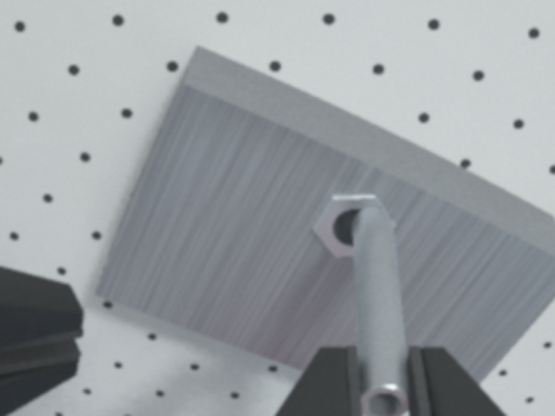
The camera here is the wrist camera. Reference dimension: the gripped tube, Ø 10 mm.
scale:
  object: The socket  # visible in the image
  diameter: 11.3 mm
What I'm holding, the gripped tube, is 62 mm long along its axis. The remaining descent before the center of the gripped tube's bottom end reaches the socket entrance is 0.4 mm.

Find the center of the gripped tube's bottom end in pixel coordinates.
(372, 224)

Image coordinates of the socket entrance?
(354, 227)

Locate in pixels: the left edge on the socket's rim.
(332, 230)

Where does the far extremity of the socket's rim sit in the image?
(357, 246)

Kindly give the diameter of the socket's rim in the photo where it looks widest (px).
45

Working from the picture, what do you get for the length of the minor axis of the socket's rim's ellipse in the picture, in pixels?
37

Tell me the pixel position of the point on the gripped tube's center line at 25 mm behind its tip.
(376, 285)

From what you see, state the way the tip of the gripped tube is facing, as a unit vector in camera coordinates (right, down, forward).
[0.07, -0.67, 0.74]

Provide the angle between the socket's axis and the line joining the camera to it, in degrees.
33

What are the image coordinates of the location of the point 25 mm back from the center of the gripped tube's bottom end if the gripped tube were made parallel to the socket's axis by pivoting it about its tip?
(381, 284)

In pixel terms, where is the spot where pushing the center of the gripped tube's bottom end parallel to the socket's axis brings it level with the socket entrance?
(372, 223)

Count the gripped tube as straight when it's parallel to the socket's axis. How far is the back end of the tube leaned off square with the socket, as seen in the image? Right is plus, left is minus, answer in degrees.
-2°

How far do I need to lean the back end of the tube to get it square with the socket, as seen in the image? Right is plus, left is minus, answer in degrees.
2°

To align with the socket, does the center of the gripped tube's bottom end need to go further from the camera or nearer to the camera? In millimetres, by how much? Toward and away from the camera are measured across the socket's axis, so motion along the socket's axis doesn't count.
0.6 mm further

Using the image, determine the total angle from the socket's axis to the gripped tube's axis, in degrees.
2

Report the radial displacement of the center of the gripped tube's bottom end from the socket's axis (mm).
4.6
